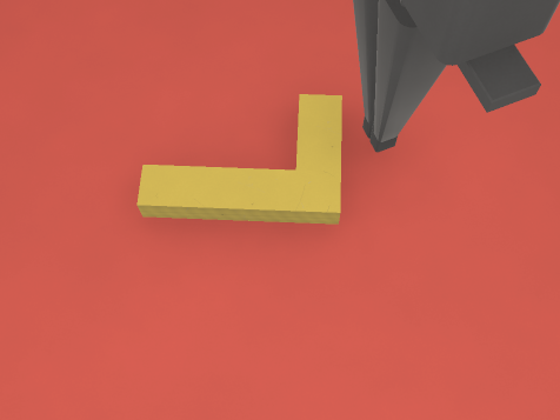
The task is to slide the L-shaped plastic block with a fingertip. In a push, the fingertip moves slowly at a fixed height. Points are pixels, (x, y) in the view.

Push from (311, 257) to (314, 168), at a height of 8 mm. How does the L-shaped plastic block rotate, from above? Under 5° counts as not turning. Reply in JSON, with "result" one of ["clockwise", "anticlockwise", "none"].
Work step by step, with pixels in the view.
In the view, it goes mostly up.
The center of mass is at (266, 176).
The push's line passes right of the center of mass.
Pushing up, right of the center of mass, turns it counterclockwise.
Answer: {"result": "anticlockwise"}
